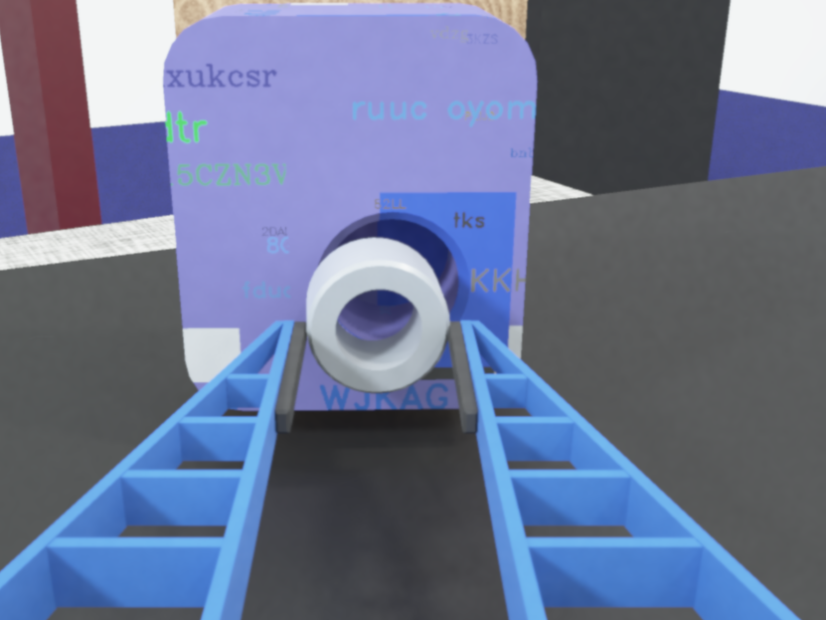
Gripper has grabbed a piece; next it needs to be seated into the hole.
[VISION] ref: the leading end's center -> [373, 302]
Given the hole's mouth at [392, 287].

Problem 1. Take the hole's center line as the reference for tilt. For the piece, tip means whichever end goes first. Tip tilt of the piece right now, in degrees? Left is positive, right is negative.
+3°

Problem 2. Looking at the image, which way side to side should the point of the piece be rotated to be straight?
Right

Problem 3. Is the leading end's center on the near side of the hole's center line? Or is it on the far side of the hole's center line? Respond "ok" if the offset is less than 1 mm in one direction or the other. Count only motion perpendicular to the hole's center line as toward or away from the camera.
far side

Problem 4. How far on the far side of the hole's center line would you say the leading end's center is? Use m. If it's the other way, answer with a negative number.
0.0013

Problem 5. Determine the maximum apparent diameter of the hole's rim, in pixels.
135

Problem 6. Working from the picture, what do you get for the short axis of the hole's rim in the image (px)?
127

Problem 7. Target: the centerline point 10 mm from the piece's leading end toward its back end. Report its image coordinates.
[377, 321]

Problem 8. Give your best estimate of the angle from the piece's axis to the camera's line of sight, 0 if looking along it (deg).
20

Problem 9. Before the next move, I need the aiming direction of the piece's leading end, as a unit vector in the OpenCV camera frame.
[-0.07, -0.39, 0.92]

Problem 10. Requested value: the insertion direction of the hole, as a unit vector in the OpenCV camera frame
[-0.02, -0.39, 0.92]

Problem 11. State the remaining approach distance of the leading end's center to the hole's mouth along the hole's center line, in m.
0.0045 m

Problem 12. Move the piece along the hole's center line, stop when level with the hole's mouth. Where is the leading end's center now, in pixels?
[373, 295]
